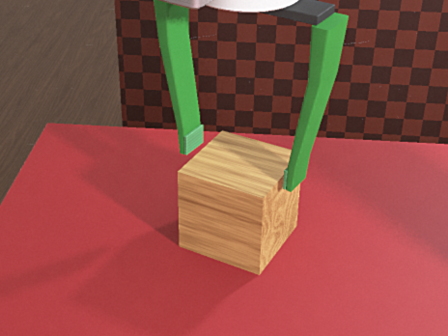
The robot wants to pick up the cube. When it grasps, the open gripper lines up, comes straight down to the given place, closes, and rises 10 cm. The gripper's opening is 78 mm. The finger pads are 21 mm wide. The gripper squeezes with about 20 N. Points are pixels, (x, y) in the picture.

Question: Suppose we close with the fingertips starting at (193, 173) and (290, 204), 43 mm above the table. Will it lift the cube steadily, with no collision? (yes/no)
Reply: yes
